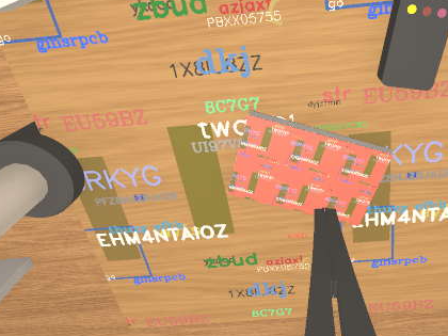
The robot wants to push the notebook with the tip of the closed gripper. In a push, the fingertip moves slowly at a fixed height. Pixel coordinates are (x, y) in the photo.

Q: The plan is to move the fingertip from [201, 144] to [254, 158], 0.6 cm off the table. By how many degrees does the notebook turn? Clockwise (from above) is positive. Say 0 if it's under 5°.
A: 0

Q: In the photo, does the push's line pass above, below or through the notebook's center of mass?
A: Through it

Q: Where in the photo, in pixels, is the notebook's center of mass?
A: [307, 171]

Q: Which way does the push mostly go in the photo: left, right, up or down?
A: right
